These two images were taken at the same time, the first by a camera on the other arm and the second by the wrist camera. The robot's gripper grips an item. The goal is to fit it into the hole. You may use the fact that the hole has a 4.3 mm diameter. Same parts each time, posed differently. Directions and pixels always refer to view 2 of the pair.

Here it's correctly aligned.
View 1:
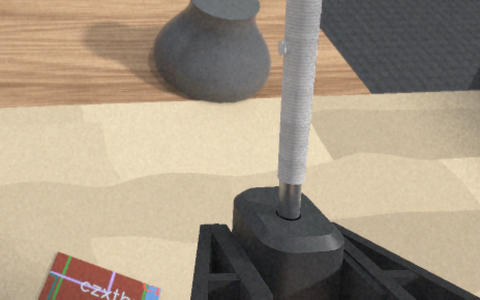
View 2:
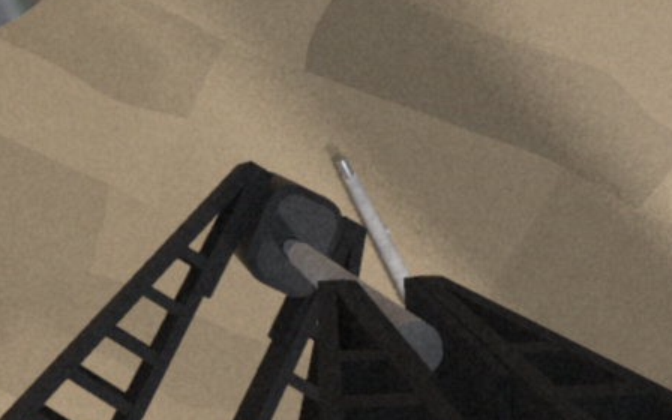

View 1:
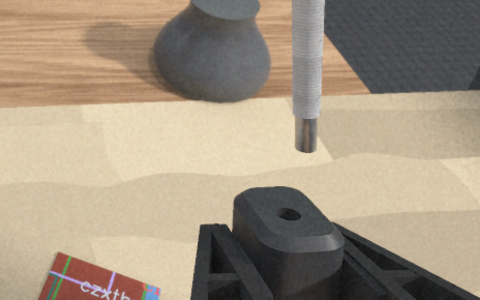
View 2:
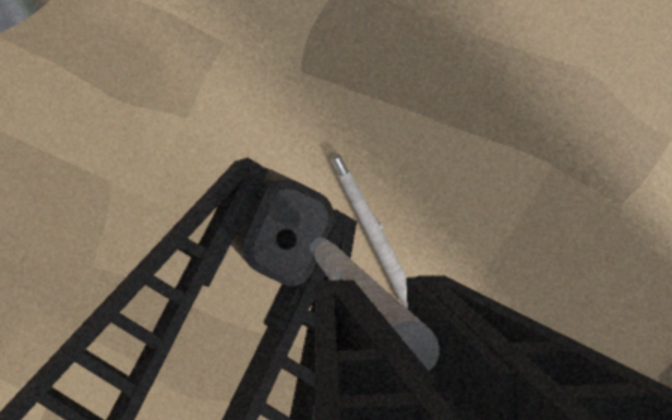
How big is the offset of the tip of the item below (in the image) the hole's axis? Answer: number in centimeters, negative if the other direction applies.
-0.05

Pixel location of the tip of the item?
x=320, y=247
